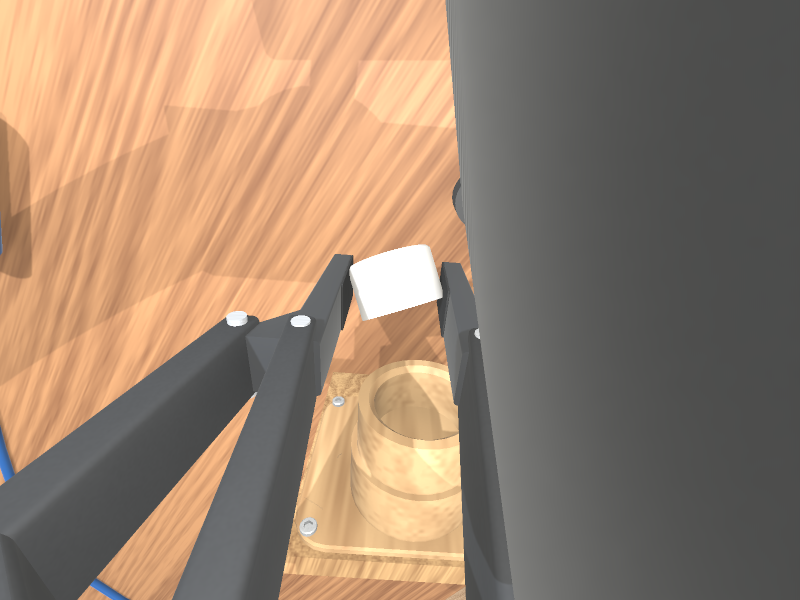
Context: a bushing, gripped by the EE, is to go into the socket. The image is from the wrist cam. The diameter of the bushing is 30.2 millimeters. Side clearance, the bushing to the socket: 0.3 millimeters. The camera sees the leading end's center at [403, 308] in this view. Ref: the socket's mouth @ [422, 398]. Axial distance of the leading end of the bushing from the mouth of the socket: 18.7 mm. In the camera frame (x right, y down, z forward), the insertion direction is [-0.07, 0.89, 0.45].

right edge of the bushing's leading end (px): [444, 296]
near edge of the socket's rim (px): [420, 434]
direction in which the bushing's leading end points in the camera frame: [0.28, 0.96, -0.01]
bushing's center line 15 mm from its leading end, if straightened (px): [406, 269]
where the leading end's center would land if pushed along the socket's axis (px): [399, 352]
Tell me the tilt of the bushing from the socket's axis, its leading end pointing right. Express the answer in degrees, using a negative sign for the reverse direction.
22
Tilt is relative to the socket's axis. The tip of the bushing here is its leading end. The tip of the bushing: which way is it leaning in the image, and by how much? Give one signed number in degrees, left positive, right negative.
-22°
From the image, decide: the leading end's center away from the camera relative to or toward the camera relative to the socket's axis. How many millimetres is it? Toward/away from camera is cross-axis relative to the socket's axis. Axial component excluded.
away, 23.8 mm
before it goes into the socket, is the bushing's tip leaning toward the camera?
yes
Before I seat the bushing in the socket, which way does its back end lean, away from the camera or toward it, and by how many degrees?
Away from the camera, by 27 degrees.
